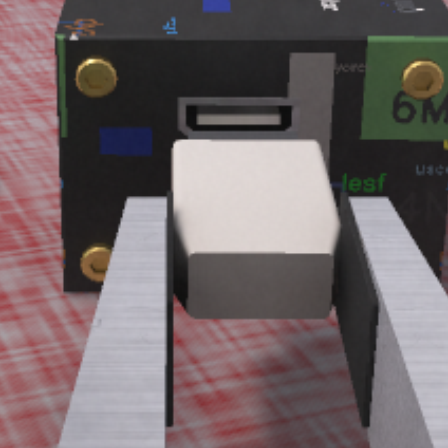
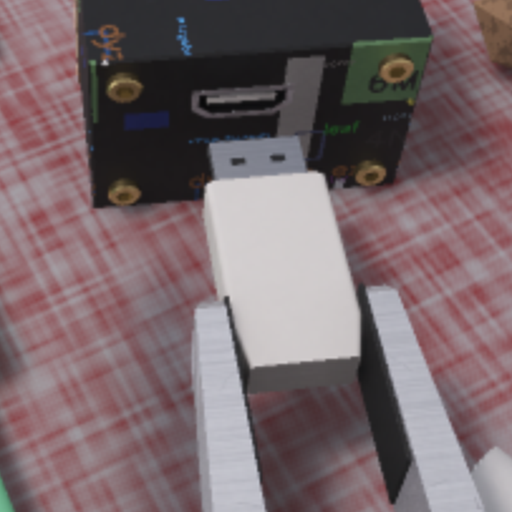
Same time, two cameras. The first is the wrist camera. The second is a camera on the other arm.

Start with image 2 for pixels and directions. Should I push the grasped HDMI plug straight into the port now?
Yes. It's lined up and straight, so slide it straight in.
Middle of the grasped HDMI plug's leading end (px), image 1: [241, 146]
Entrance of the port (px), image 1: [238, 121]
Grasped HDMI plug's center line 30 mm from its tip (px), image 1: [254, 246]
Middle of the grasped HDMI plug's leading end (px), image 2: [252, 147]
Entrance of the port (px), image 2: [242, 102]
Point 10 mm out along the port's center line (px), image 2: [252, 150]
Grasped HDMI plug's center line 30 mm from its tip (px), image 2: [289, 313]
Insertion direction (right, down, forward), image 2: [-0.11, -0.74, 0.67]
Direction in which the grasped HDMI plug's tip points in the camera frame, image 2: [-0.12, -0.73, 0.67]
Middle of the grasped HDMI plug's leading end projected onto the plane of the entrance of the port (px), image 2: [242, 101]
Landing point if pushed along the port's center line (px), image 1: [239, 121]
